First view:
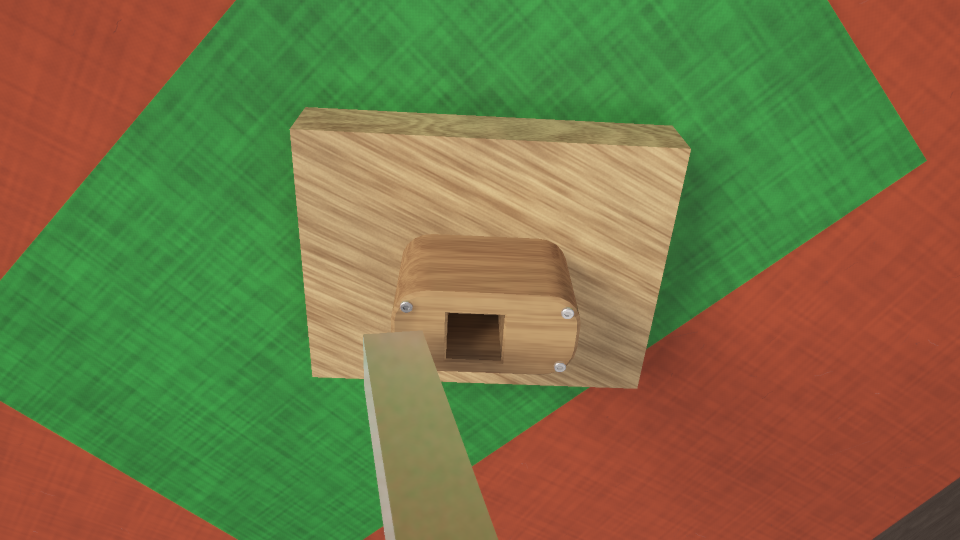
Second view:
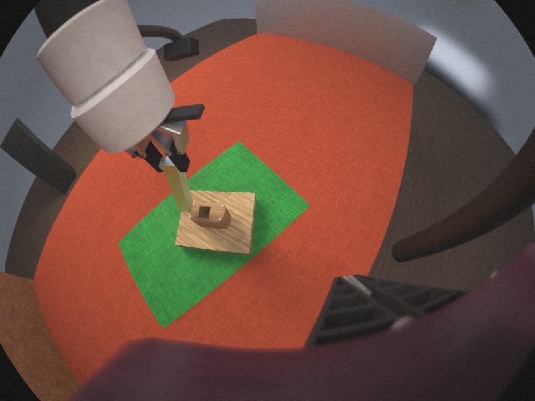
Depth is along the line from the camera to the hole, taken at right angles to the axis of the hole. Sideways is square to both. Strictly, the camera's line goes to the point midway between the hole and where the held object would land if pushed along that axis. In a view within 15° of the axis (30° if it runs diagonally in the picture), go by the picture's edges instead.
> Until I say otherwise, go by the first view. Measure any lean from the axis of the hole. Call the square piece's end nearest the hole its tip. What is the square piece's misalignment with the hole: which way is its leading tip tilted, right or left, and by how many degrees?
Left, 11 degrees
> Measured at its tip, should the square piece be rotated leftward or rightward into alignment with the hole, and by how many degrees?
Rightward, 11°
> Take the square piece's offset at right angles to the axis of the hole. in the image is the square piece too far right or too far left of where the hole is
too far left
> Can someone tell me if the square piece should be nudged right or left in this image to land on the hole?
It should be nudged right.
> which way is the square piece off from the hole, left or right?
left
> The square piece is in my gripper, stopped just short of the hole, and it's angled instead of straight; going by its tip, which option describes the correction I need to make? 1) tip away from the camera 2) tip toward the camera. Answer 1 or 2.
2
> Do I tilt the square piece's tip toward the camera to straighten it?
Yes.
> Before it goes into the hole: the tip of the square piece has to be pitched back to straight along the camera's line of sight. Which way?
Toward the lens
